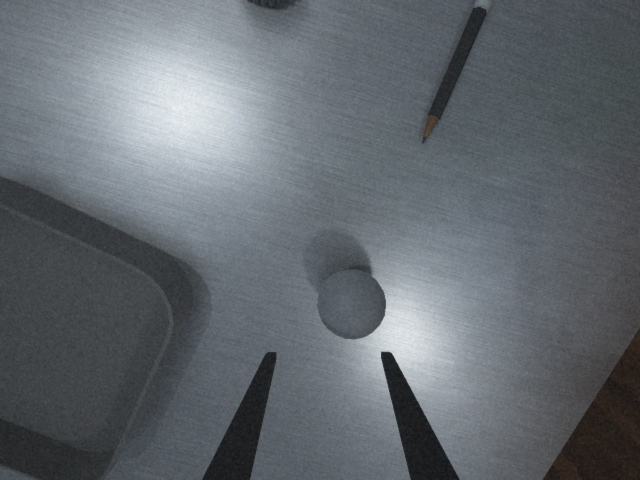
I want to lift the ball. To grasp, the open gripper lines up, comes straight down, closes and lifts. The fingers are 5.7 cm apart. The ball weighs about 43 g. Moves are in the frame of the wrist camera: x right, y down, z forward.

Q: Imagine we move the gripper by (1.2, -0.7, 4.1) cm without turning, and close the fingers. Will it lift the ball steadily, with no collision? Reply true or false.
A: false
